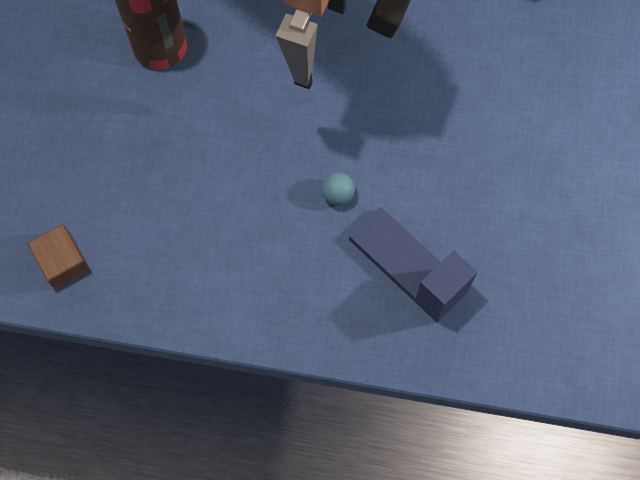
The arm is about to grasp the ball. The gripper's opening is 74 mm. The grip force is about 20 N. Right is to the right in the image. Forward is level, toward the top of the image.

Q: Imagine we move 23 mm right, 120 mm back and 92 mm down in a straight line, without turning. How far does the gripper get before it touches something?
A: About 144 mm
